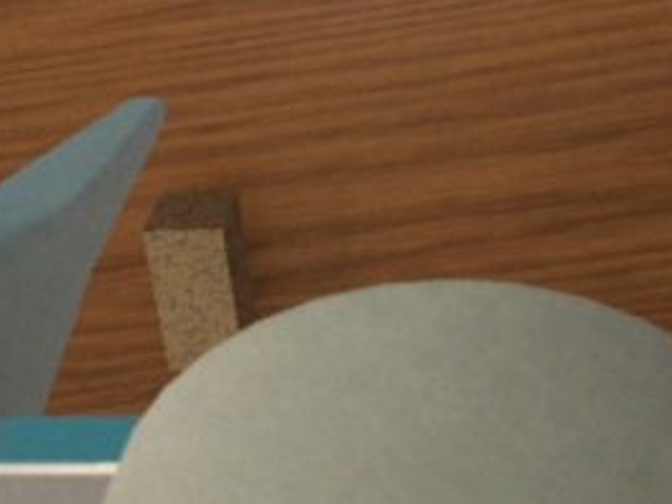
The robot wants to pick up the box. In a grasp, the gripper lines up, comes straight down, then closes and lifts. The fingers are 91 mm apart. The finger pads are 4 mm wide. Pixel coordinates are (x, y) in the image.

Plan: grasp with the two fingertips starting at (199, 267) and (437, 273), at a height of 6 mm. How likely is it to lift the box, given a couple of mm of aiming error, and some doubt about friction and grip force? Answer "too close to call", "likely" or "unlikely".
unlikely
